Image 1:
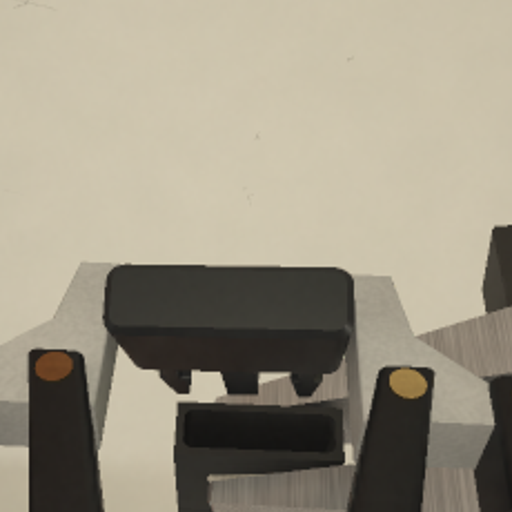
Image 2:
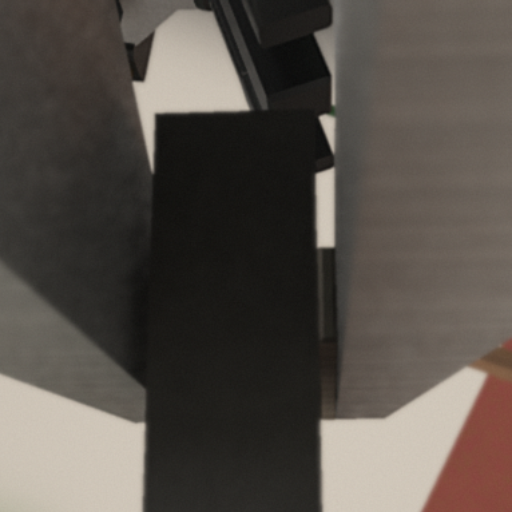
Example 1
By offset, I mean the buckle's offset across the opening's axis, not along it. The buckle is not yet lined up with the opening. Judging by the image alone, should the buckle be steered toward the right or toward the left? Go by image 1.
Toward the right
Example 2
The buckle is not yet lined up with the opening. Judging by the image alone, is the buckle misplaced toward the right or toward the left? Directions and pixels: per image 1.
Toward the left
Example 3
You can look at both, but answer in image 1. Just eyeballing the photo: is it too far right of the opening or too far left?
It's too far left.
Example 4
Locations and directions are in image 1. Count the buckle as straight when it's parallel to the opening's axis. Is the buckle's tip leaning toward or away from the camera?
It's leaning away from the camera.
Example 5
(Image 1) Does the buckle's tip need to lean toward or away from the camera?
It needs to lean toward the camera.
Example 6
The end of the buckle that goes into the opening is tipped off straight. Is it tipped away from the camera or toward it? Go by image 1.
away
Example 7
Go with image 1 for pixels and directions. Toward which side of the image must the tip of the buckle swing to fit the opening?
Left
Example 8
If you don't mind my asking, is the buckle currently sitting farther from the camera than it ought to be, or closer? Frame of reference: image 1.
farther
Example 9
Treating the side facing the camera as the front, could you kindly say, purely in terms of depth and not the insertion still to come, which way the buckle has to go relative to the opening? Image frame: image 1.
Toward the front
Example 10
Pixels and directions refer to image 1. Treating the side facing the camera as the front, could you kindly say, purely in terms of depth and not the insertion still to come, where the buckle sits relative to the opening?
Behind it
